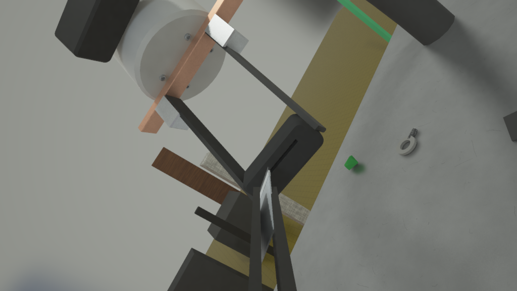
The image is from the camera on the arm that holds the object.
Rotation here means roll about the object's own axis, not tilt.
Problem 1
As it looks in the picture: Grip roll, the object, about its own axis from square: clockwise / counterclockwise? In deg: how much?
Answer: Clockwise, 18 deg
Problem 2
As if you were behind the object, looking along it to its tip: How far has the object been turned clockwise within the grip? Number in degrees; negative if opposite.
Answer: +18
